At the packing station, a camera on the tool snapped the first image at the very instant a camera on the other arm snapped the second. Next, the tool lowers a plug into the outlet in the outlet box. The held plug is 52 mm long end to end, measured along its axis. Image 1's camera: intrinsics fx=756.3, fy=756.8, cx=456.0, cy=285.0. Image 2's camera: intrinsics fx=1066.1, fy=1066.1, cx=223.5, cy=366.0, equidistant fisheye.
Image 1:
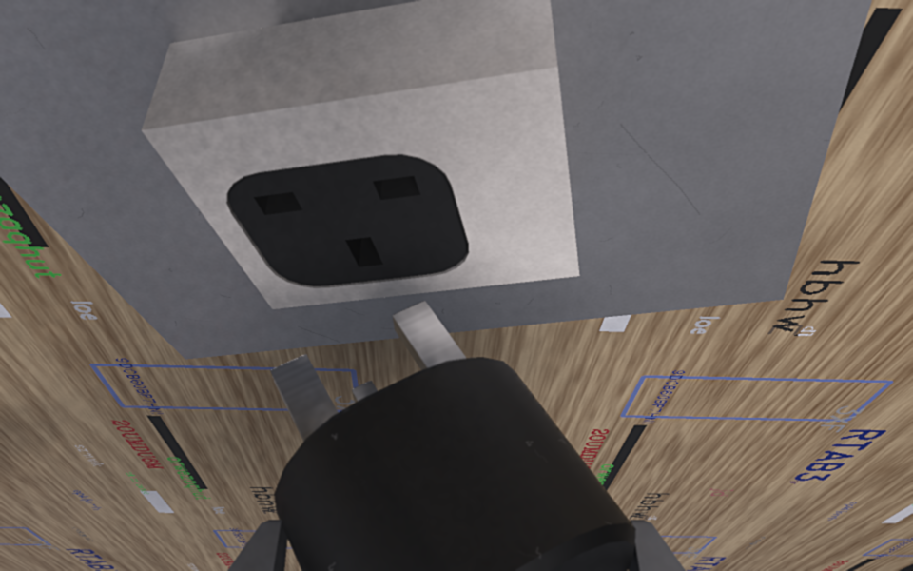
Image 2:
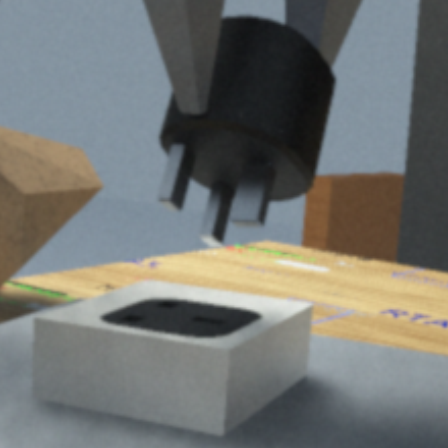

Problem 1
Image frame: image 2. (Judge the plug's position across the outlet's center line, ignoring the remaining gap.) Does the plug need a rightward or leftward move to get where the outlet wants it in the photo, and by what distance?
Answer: Leftward, 8.3 mm
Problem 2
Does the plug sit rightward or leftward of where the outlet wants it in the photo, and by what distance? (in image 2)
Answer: Rightward, 8.3 mm
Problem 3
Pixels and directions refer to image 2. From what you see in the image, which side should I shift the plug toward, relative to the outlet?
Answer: The left
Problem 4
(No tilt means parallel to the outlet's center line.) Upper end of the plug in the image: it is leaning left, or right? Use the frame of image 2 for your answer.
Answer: right
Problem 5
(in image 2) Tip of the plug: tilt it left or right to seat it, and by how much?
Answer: Right by 10°
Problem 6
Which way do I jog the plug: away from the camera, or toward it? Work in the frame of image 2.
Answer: away
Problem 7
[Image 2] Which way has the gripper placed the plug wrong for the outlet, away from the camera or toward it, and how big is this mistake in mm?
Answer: Toward the camera, 3.3 mm.
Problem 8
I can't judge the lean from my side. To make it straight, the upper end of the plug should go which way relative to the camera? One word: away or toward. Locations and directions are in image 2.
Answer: toward
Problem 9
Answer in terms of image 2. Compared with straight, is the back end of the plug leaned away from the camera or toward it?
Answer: Away from the camera
